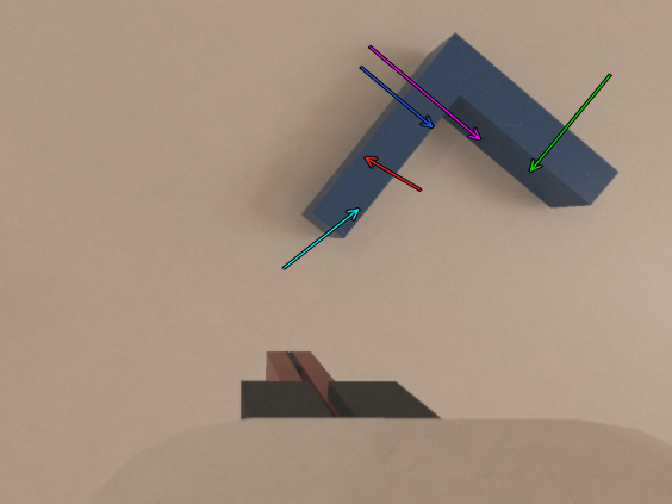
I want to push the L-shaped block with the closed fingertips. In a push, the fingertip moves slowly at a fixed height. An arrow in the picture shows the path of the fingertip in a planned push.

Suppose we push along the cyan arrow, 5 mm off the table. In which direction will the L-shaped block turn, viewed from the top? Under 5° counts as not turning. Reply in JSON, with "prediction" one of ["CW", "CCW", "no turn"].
{"prediction": "no turn"}
